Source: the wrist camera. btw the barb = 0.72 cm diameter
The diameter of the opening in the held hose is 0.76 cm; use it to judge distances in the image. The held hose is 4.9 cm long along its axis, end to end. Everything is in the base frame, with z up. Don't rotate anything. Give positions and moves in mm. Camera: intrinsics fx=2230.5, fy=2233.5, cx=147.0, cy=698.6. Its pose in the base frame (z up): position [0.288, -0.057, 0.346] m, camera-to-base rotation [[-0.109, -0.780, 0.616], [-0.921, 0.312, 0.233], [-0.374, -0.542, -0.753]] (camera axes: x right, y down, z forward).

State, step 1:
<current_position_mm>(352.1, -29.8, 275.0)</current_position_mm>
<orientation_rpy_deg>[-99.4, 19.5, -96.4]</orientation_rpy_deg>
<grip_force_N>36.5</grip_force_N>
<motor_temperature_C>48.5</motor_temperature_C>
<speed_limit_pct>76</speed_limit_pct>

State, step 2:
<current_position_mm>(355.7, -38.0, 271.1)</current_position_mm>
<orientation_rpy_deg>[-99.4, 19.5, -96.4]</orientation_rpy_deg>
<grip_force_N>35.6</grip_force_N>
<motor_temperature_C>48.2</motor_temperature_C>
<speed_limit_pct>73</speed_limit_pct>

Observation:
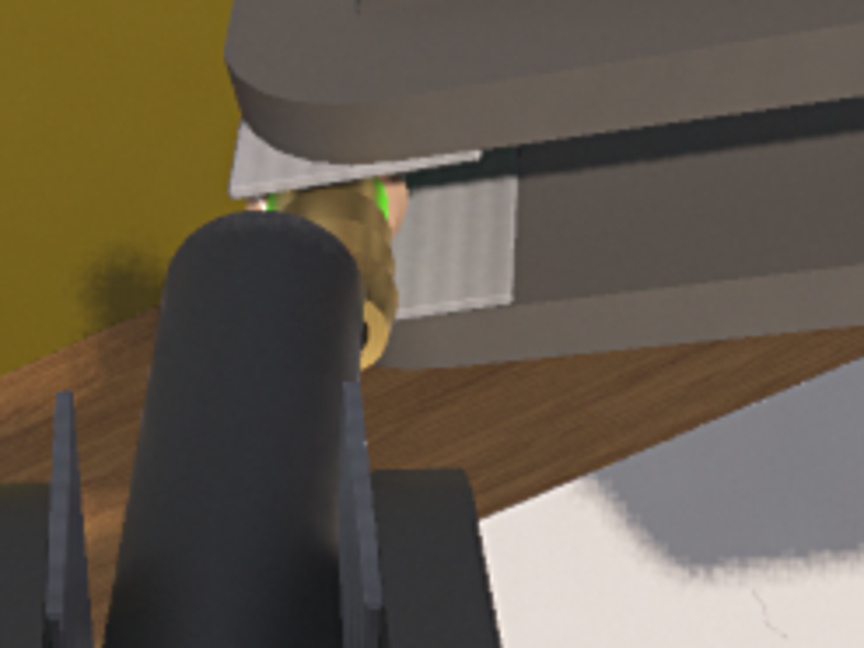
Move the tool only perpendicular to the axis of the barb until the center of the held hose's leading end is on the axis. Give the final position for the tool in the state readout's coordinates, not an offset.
(354.9, -40.5, 266.5)
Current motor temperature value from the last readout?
48.2 C
